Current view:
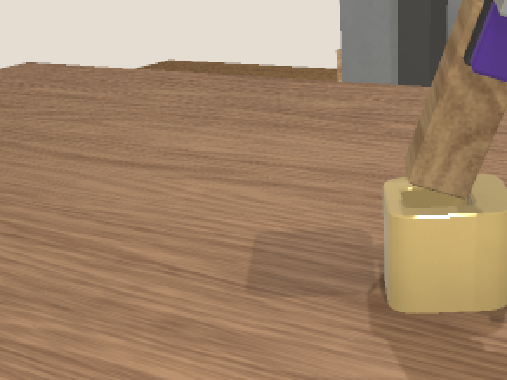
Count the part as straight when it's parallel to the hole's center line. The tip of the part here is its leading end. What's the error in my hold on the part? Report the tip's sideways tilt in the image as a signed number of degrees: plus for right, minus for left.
-20°

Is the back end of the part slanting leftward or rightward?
It slants rightward.

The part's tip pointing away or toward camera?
away
